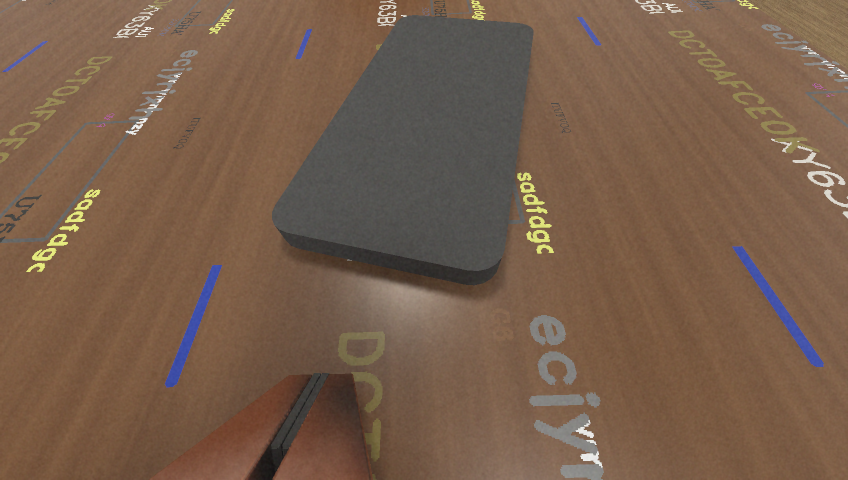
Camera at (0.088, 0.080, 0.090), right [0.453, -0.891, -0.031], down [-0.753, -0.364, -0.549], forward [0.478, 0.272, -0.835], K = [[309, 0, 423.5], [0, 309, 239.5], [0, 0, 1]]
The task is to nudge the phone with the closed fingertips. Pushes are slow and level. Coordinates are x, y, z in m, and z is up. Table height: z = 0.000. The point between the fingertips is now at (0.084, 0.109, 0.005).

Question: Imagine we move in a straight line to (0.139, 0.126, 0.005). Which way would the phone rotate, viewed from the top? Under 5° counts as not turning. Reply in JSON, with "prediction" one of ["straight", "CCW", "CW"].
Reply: {"prediction": "straight"}

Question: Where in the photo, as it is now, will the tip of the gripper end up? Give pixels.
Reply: (381, 215)

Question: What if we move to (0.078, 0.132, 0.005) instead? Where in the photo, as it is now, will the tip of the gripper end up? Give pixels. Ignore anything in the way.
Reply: (240, 371)

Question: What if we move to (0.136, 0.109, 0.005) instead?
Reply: (421, 238)
